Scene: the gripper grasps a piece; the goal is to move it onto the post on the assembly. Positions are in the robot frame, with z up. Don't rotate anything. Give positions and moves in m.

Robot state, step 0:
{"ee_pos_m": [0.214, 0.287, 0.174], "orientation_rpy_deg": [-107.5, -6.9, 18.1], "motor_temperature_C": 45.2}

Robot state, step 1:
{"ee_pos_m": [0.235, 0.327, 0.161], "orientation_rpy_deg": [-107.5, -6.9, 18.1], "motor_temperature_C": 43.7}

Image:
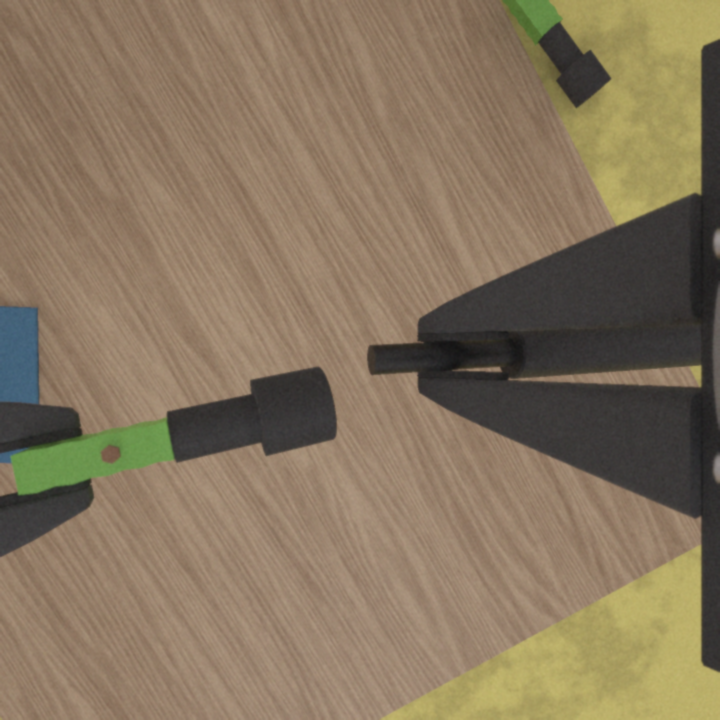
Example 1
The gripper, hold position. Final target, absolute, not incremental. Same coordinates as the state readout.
[0.235, 0.327, 0.161]
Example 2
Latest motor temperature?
43.7 C
